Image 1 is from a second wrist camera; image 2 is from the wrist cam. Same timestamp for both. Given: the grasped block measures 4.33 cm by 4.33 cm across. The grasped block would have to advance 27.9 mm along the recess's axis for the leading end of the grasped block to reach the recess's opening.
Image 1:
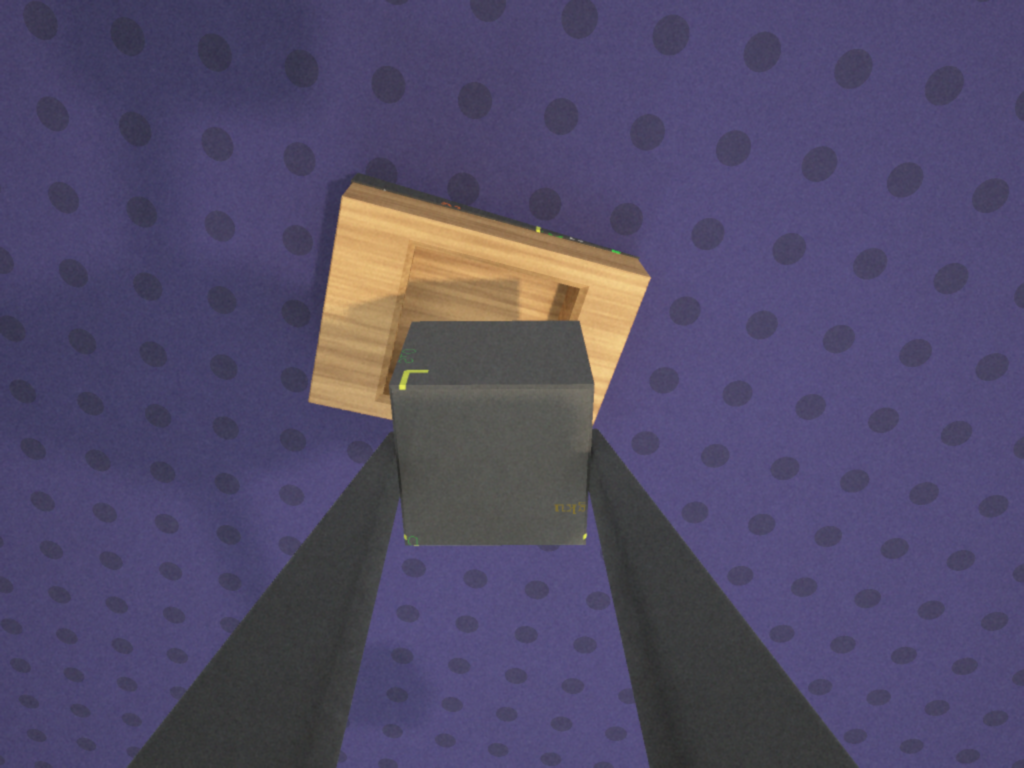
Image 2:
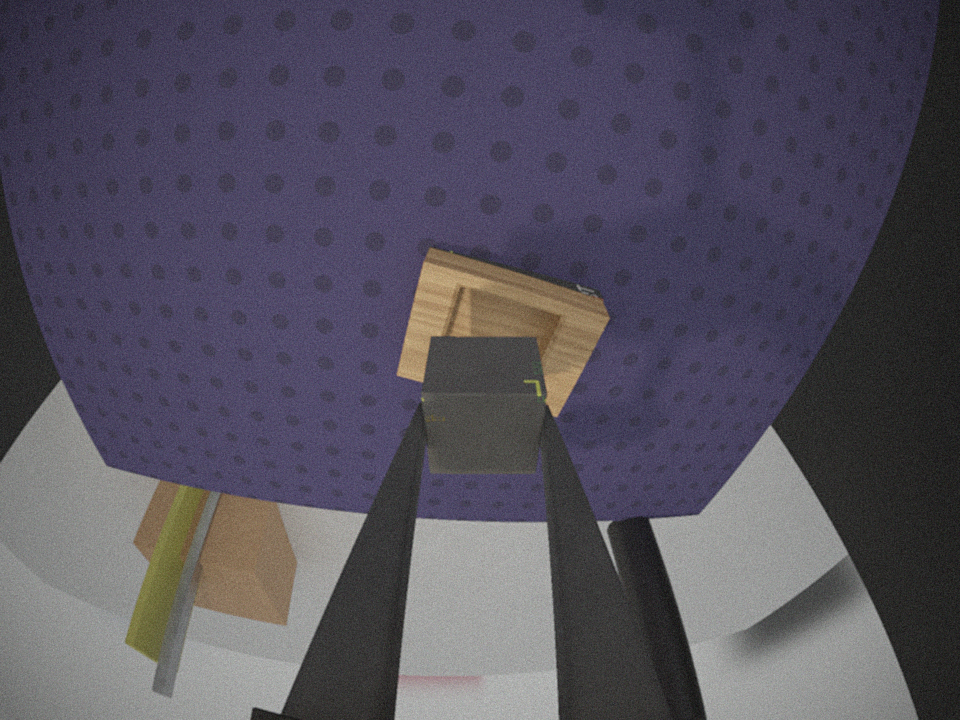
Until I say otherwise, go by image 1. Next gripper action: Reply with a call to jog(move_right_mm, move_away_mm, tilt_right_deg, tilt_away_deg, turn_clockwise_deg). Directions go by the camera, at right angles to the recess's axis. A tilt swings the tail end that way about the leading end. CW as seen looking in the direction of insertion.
jog(-5.0, -1.7, 3, 1, 16)
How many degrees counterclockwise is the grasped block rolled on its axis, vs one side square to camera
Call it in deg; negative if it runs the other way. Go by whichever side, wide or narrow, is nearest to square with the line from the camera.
3
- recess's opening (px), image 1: [478, 345]
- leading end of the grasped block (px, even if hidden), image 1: [497, 393]
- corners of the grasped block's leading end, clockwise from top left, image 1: [415, 322], [576, 321], [571, 457], [425, 458]
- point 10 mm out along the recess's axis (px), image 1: [478, 359]
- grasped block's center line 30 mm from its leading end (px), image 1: [494, 454]
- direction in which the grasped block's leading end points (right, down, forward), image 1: [0.00, -0.45, 0.89]
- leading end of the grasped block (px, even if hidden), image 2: [483, 377]
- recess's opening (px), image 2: [495, 346]
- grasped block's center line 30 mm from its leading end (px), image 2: [483, 425]
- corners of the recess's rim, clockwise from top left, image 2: [459, 287], [562, 318], [525, 396], [434, 371]
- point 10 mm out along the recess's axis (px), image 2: [495, 357]
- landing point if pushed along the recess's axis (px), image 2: [485, 342]
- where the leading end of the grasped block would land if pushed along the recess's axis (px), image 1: [494, 350]
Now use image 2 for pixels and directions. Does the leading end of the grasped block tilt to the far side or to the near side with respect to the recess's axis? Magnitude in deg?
near side, 1 degree
